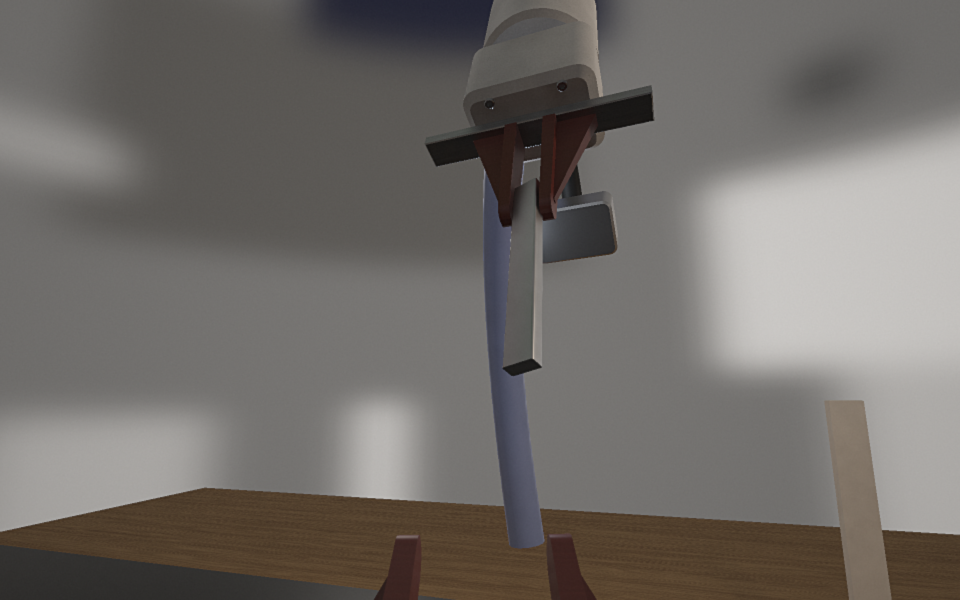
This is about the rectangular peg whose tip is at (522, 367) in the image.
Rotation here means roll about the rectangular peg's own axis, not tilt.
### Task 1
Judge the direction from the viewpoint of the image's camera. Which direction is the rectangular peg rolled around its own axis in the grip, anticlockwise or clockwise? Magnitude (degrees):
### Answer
18 deg anticlockwise

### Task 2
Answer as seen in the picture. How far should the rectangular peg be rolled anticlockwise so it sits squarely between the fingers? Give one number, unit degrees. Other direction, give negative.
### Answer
-18

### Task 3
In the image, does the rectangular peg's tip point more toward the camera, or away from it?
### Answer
toward
